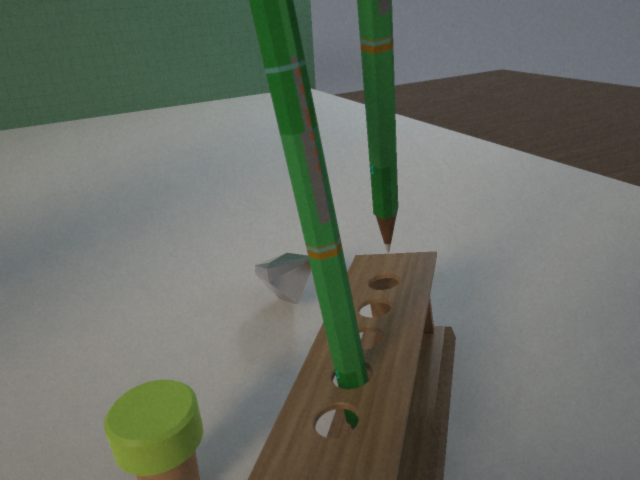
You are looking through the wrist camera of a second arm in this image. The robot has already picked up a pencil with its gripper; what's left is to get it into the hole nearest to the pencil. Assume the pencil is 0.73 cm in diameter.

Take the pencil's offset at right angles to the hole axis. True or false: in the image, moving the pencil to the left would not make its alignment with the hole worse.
True
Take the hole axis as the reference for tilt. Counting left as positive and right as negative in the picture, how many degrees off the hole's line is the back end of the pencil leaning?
-4°
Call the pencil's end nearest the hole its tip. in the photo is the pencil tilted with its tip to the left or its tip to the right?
left
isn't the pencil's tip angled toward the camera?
no
